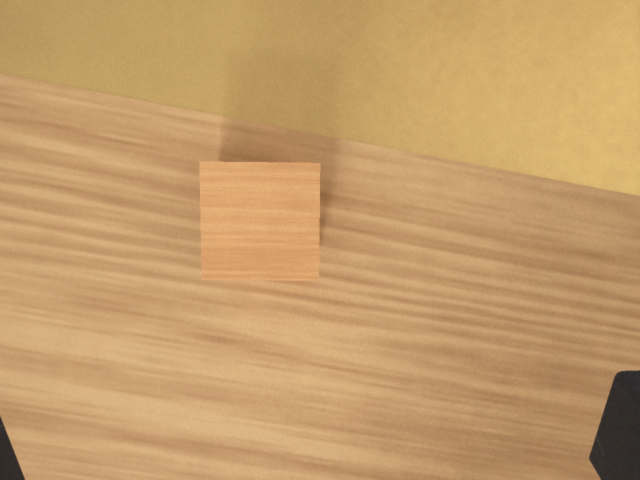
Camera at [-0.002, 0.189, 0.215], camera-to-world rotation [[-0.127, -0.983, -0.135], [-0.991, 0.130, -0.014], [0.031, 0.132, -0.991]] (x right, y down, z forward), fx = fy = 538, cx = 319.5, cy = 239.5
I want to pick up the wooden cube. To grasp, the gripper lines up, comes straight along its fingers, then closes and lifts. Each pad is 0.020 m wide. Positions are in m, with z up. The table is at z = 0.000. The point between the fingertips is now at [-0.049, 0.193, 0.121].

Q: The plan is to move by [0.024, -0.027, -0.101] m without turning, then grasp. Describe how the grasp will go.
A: A finger hits the wooden cube on the way in.

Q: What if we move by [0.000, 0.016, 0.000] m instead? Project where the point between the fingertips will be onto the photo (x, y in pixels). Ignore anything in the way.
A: [226, 439]

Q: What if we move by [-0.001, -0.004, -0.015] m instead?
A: [328, 394]

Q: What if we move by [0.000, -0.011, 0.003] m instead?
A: [371, 429]

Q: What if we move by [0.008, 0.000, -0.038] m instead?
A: [303, 325]

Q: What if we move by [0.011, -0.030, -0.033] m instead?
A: [423, 304]

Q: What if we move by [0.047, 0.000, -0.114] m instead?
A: [290, 172]
